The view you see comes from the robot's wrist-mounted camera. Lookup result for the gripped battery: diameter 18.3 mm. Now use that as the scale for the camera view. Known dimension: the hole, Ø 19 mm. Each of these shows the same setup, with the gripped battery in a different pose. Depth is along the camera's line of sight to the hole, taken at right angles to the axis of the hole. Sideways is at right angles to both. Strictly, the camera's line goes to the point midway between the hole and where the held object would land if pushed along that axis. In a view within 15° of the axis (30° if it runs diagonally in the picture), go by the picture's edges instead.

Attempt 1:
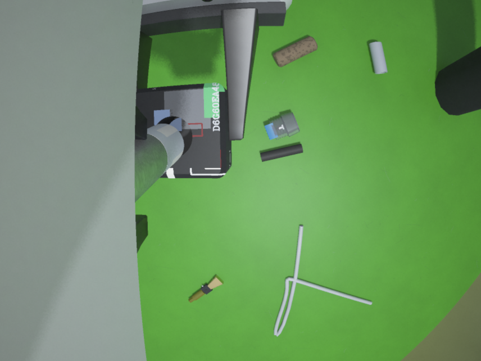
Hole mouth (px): (172, 137)

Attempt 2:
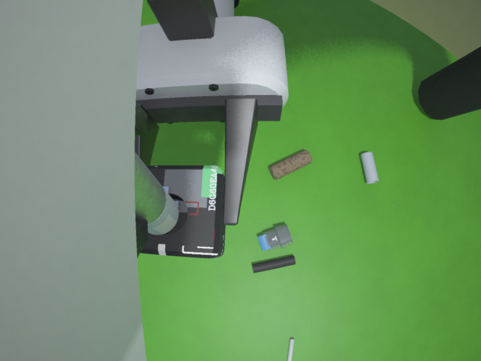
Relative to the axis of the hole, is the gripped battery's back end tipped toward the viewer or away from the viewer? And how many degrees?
Toward, 2 degrees
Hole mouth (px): (167, 213)
